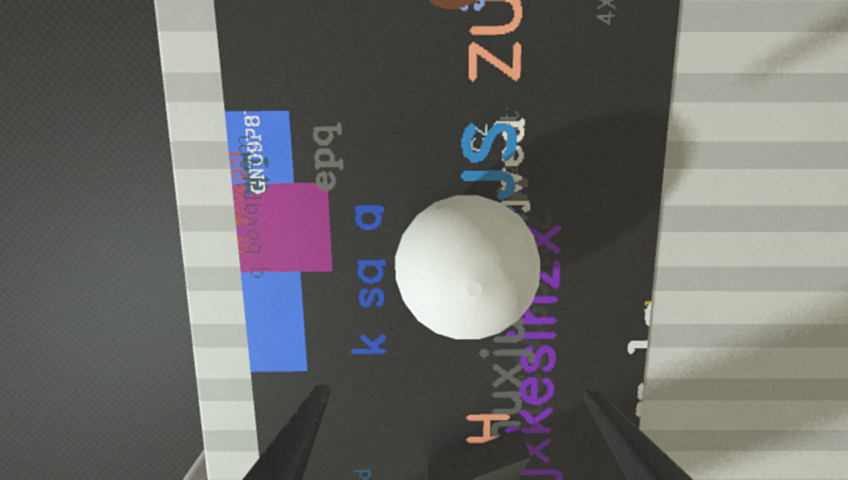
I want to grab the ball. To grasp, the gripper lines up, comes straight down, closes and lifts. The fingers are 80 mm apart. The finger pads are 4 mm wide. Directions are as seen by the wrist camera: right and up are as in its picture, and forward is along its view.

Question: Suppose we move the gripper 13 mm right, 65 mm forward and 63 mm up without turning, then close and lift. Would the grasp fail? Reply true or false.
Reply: true

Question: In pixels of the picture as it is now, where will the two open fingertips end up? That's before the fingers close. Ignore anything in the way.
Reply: (386, 205) and (563, 209)

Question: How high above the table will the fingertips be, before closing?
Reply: 48 mm
